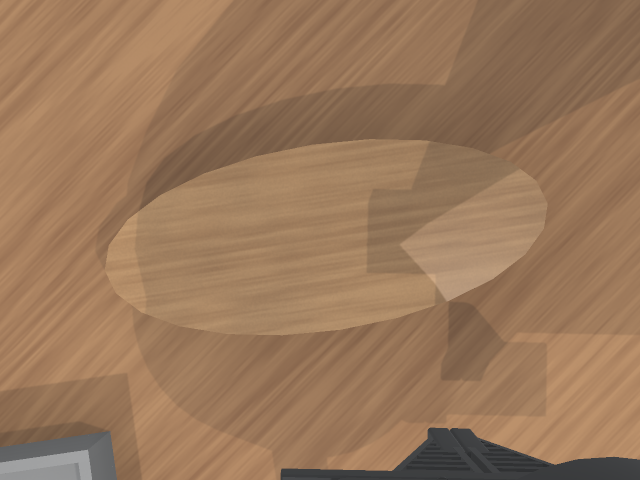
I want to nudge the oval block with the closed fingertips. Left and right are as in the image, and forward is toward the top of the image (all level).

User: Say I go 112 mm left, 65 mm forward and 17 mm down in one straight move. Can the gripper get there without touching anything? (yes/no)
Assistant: no
